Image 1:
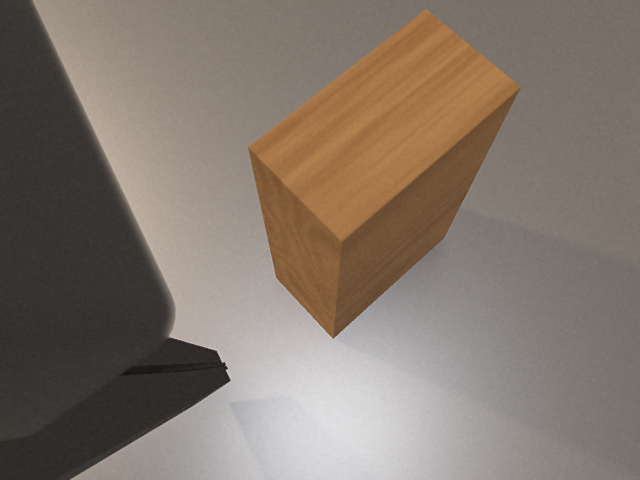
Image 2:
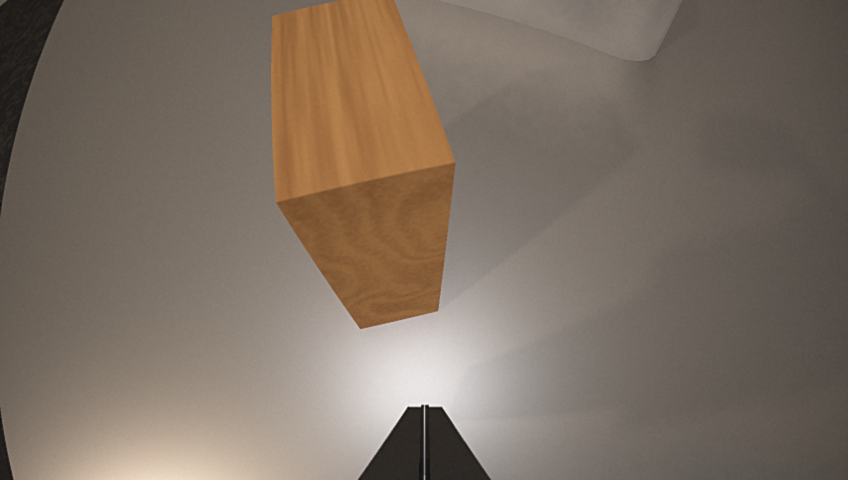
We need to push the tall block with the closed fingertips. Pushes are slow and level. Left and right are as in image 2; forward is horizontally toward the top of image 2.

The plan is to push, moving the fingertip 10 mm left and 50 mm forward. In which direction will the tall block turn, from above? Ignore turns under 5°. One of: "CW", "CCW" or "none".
none
